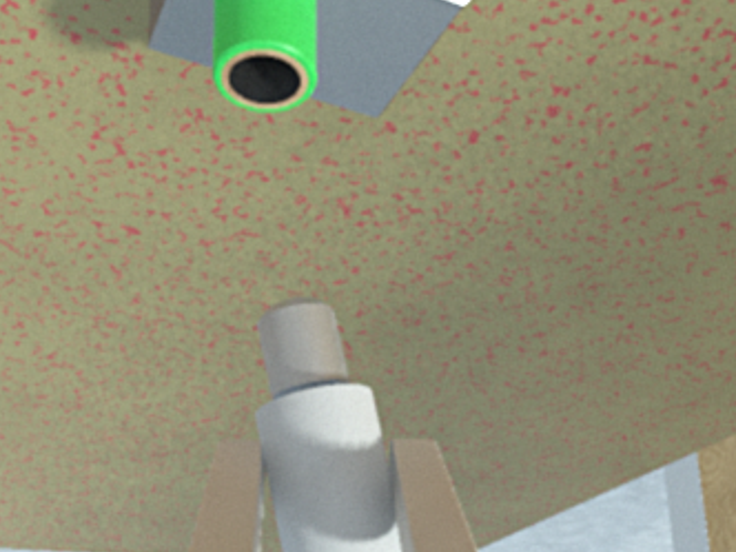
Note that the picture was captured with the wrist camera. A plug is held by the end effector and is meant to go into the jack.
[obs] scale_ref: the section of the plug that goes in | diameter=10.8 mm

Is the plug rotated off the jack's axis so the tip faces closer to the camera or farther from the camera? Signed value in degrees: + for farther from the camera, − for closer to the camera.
-6
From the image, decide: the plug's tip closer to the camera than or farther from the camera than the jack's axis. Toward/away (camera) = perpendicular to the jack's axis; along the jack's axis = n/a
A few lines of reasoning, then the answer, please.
Tip at (293, 307), jack at (264, 80)
Gap along the axis ≈ 39.3 mm
Pushed straight in, it lands at (292, 71)
Its miss has a component of 10.2 px closer to the camera
Scale that way ≈ 4.57 px/mm
Offset = 10.2 / 4.57 = 2.2 mm
Answer: Closer
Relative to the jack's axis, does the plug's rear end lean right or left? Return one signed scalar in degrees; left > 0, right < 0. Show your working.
Tip at (293, 307)
30 mm back along its center line: (337, 517)
If it were straight, that would be at (293, 517)
The difference has a component of 45.3 px right
At about 7.6 px/mm, that's 45.3 / 7.6 = 6.0 mm
Its rear end leans asin(6.0 / 30) = 12° that way, so its tip points left
Answer: -12
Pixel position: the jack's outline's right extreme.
(301, 81)
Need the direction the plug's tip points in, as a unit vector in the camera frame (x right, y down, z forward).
[-0.21, -0.96, 0.16]
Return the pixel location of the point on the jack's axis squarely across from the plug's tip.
(263, 314)
